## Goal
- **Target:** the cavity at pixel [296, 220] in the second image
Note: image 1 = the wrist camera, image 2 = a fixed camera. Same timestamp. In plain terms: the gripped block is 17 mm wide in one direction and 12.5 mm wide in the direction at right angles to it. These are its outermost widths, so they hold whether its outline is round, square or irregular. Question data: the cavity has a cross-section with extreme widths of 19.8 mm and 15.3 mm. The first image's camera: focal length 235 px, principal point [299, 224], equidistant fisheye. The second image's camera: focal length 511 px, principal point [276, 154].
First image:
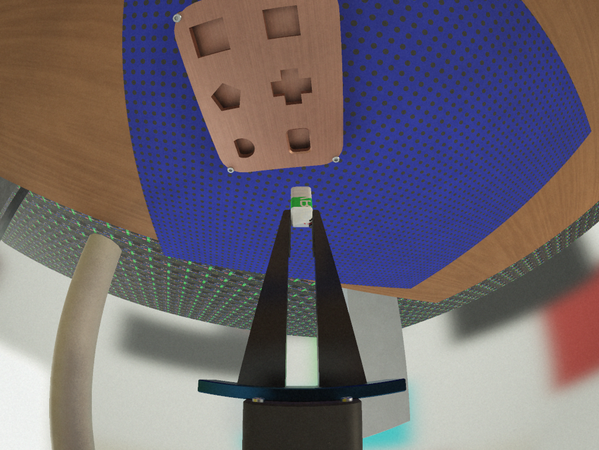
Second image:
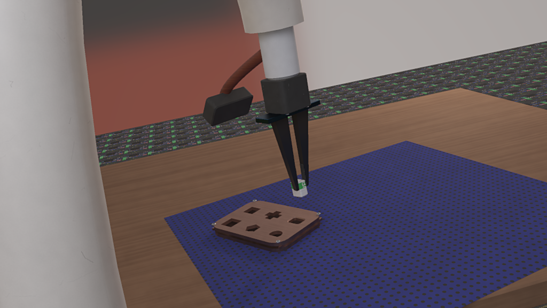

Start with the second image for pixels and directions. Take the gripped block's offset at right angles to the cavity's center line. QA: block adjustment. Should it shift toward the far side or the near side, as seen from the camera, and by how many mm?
Far side, 12 mm
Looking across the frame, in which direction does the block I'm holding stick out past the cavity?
To the right.
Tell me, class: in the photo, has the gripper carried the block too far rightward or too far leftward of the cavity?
It has carried it too far rightward.
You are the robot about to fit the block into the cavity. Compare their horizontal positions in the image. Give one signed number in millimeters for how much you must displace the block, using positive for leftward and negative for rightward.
+11 mm
